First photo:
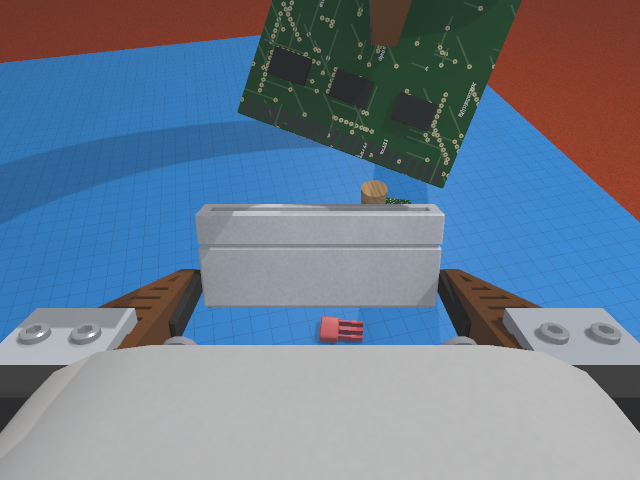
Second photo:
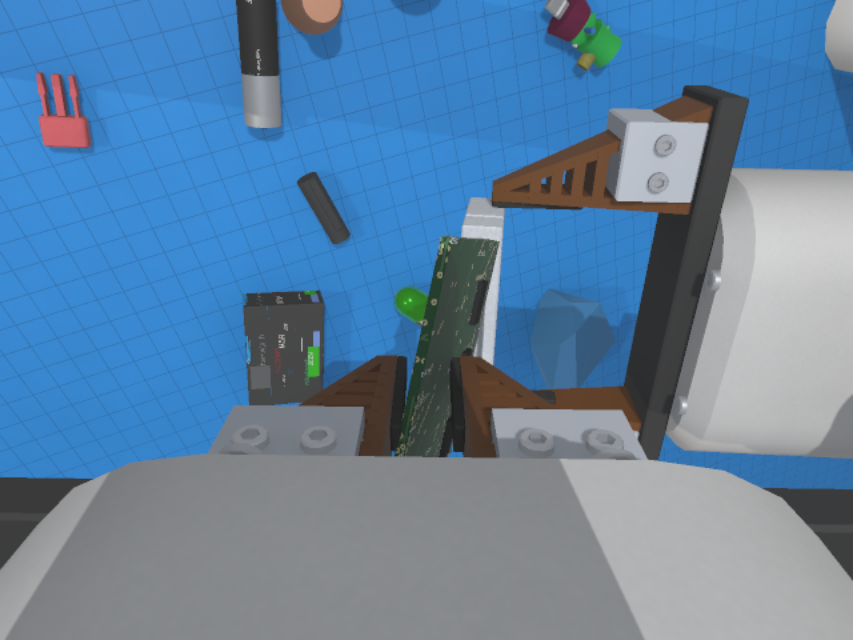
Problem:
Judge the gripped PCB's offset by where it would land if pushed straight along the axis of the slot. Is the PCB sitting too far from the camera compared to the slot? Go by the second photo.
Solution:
No

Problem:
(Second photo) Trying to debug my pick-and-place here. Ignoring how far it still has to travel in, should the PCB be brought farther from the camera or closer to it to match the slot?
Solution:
Farther

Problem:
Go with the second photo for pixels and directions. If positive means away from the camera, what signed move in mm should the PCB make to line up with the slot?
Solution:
+4 mm

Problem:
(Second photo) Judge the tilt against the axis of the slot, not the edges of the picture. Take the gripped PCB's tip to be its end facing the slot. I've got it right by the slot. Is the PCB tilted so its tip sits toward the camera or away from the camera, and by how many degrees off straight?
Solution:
Tip away from the camera, 19.5°

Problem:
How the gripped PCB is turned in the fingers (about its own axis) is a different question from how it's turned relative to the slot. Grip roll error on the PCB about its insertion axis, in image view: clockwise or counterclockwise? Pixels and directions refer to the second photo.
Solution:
clockwise

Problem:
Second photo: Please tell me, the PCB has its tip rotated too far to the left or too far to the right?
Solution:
Too far to the right.

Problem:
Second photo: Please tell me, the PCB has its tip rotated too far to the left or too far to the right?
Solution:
Too far to the right.

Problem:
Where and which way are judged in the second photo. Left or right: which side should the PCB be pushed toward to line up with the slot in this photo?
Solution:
right

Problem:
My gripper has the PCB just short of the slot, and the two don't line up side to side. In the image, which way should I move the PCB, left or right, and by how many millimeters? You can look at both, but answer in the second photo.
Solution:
Right, 1 mm

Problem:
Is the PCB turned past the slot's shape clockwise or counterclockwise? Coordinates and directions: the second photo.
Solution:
clockwise
